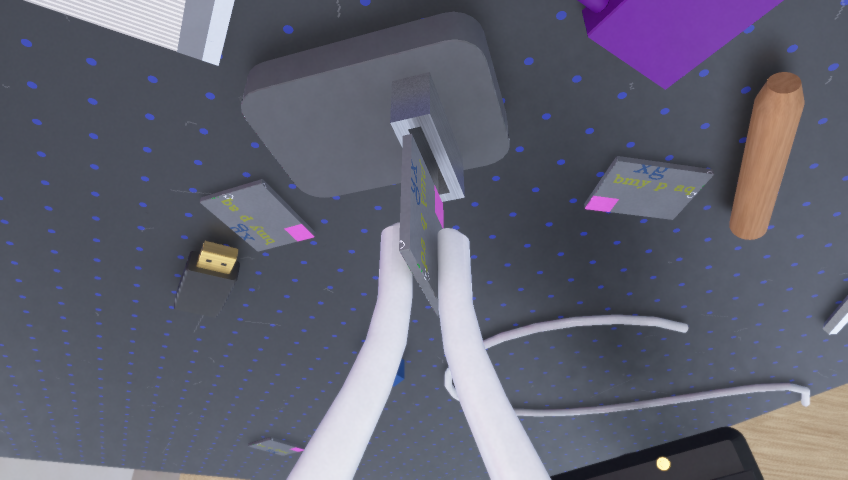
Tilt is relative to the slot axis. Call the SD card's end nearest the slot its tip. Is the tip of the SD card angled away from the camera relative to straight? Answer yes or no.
yes
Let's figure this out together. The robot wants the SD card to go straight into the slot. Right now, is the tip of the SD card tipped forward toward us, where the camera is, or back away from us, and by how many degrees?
Back away from us, 4 degrees.
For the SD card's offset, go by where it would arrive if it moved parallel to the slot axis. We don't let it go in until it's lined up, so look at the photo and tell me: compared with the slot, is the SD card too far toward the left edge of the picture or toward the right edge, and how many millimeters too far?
Toward the left edge, 1.5 mm
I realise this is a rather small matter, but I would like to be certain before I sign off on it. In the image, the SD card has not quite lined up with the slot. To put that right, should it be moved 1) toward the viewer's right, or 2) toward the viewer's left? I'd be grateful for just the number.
1
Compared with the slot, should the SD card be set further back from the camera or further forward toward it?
Further back
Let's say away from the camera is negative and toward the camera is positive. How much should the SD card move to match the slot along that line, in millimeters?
-3.8 mm
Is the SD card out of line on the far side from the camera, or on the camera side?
On the camera side, 3.8 mm.
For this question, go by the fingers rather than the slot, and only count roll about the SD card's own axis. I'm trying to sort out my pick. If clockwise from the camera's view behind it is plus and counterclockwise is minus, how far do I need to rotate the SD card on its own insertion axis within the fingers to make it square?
29°
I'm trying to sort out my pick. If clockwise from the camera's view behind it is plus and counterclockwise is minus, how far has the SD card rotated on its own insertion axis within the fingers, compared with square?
-29°
